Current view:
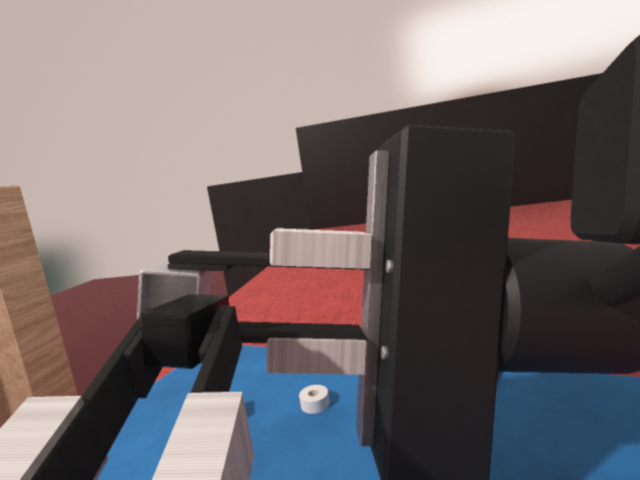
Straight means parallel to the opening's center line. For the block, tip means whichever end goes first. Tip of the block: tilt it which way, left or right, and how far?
18.2° to the left

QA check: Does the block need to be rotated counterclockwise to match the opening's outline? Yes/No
No

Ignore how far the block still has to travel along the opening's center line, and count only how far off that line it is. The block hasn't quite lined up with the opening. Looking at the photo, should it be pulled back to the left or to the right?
It should be pulled back to the left.

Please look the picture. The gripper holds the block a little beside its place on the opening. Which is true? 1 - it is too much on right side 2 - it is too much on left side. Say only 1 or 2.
1

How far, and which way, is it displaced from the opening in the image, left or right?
16.1 mm right

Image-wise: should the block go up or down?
Up

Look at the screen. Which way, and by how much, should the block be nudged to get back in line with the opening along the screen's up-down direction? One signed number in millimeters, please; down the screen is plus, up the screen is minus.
-5.6 mm

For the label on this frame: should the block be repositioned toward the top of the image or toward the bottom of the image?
Top
